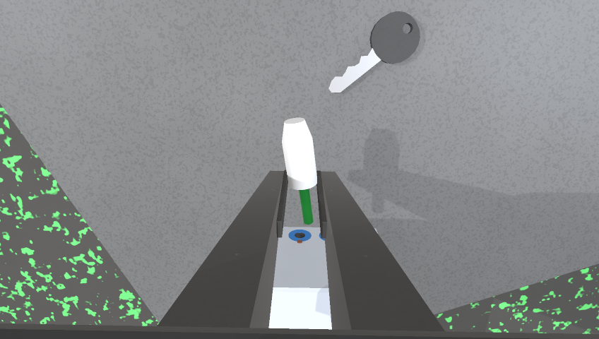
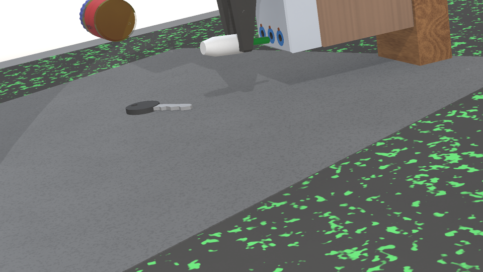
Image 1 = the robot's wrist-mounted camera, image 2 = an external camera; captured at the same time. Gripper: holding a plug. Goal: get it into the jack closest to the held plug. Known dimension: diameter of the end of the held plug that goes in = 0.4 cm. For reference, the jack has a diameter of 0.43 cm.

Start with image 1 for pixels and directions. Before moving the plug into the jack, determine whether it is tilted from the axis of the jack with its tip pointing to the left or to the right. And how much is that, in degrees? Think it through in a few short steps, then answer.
Tip at (308, 222)
30 mm back along its center line: (298, 153)
If it were straight, that would be at (310, 149)
The difference has a component of 11.2 px to the left
At about 2.76 px/mm, that's 11.2 / 2.76 = 4.1 mm
Its back end leans asin(4.1 / 30) = 8° that way, so its tip points to the right
So: 8 degrees right

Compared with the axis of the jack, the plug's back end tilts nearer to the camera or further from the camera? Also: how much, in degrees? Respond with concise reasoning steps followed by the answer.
If it were straight, the plug would be seen about 61° from end-on
It's seen about 56° from end-on
Its back end leans 61 - 56 = 5° nearer to the camera, so its tip points further from the camera
So: 5 degrees nearer

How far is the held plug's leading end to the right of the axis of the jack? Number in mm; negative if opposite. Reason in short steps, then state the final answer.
Tip at (308, 222), jack at (299, 235)
Gap along the axis ≈ 5.6 mm
Pushed straight in, it lands at (308, 235)
Its miss has a component of 8.6 px to the right
Scale that way ≈ 2.48 px/mm
Offset = 8.6 / 2.48 = 3.5 mm
So: +3.5

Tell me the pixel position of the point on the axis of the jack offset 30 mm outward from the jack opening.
(300, 164)

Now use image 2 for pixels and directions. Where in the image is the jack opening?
(280, 37)

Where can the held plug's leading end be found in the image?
(268, 39)

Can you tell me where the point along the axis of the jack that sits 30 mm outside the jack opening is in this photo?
(231, 48)

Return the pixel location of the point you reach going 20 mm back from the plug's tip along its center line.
(238, 43)

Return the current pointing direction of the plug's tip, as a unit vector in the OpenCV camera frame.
[0.86, -0.16, 0.48]

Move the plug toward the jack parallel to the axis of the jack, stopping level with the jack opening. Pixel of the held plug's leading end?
(277, 37)
